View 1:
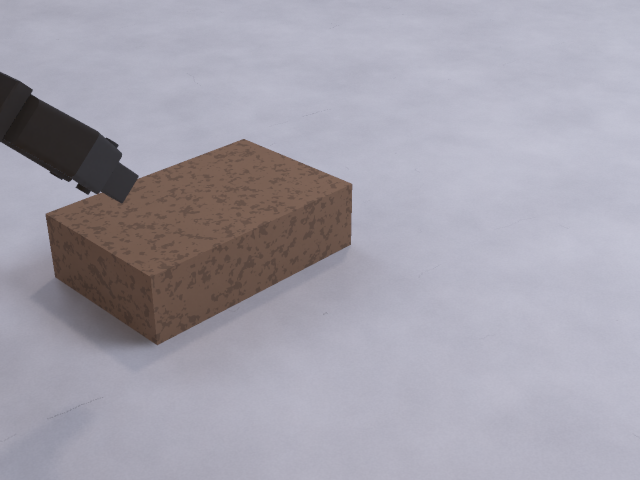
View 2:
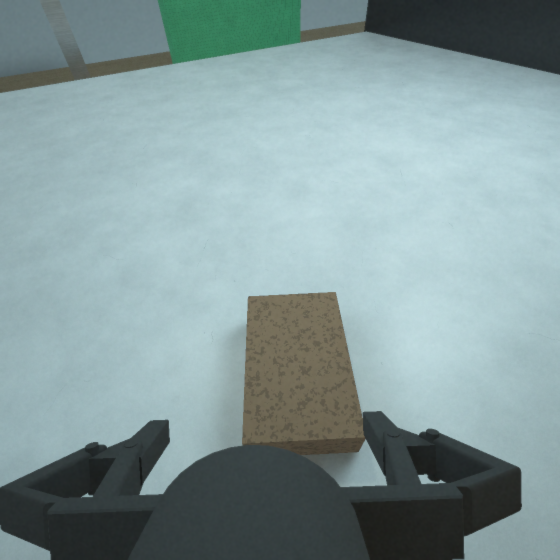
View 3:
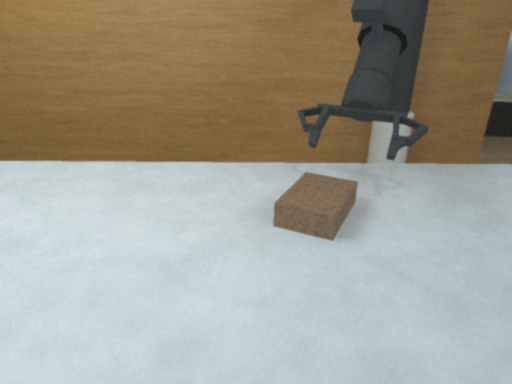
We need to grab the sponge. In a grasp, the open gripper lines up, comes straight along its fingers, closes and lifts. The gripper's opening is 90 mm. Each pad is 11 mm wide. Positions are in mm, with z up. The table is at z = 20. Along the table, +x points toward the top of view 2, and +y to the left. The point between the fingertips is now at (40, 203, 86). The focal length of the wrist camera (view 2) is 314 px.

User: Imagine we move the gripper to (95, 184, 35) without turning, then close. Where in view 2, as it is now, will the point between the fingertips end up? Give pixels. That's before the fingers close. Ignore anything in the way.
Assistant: (300, 369)

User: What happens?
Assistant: It's held firmly, and lifts cleanly.

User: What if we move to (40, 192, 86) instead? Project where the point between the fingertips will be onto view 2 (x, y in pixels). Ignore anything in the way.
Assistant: (289, 427)

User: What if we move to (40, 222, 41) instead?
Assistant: (238, 454)
